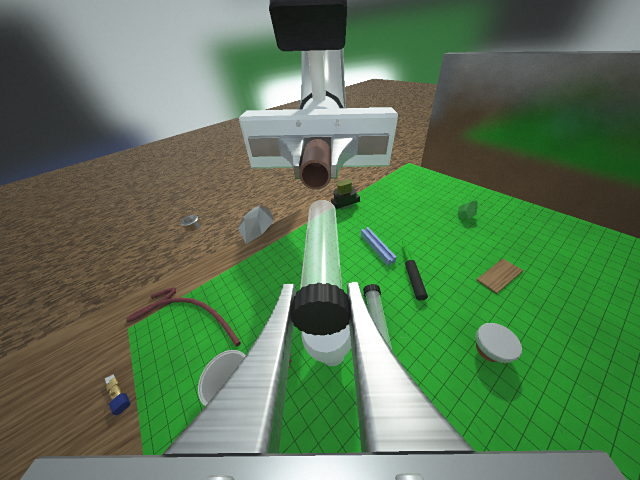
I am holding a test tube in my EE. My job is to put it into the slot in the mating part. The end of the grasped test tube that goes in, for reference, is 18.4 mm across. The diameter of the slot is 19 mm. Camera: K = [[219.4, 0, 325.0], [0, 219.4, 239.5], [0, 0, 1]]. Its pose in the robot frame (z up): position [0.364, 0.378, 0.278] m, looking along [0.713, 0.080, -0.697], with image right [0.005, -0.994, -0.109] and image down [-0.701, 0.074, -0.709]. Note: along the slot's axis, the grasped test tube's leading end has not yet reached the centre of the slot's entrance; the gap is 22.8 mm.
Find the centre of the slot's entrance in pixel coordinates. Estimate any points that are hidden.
[315, 175]
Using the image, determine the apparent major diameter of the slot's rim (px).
26 px
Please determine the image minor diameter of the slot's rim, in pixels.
24 px
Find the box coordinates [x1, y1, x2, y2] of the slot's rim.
[302, 162, 328, 187]
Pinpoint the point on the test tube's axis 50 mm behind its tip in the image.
[321, 260]
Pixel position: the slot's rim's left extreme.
[302, 174]
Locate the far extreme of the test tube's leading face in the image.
[321, 221]
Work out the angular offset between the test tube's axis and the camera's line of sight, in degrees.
29.6°
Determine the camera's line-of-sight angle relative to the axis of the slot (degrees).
25.9°
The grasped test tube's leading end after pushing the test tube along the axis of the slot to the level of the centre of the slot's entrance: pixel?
[323, 194]
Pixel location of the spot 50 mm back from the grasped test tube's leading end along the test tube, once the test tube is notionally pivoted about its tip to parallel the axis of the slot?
[319, 266]
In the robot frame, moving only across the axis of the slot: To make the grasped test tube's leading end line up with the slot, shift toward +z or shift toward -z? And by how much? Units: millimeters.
+z, 16 mm
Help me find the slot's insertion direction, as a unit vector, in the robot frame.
[1.00, -0.01, -0.04]
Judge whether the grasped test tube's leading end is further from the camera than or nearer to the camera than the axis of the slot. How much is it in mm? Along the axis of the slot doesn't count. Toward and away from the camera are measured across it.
Further, 15 mm
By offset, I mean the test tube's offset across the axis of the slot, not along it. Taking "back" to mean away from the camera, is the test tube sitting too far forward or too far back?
too far back
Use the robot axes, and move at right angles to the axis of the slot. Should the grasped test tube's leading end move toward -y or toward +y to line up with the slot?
+y
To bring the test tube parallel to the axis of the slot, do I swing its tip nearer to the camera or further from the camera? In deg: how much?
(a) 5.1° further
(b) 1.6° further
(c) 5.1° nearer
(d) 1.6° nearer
c
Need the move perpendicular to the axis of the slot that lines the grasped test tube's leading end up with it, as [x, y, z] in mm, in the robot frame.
[0.7, 3.9, 15.6]
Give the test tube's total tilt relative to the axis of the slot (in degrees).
5.1°
